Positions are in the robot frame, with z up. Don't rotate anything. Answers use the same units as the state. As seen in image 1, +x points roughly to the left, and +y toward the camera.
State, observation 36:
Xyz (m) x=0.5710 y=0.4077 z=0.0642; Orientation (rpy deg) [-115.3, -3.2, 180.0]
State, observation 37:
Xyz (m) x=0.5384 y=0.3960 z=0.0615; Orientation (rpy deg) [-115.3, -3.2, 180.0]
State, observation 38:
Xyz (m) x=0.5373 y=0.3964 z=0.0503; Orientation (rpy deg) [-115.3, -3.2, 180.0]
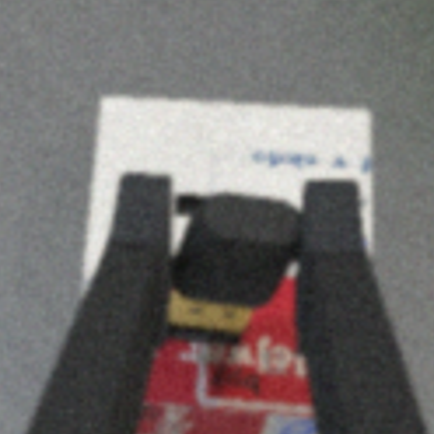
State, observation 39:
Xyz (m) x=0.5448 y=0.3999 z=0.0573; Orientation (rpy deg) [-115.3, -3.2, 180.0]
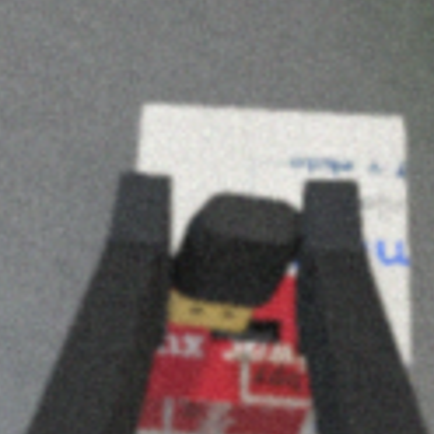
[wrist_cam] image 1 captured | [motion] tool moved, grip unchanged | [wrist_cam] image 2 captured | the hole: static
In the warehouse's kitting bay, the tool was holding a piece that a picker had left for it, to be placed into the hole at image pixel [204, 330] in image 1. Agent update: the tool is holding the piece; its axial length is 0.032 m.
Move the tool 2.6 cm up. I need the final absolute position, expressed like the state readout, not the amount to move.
x=0.5448 y=0.3999 z=0.0833
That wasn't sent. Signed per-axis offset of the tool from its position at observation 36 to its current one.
x=-0.0262 y=-0.0078 z=-0.0069
